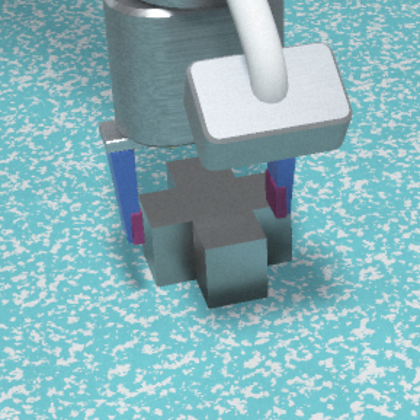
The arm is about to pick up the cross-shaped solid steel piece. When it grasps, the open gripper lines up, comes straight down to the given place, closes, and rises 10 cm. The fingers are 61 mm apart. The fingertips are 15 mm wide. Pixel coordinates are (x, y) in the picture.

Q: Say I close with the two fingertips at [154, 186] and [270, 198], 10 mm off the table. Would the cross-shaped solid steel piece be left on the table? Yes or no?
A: Yes
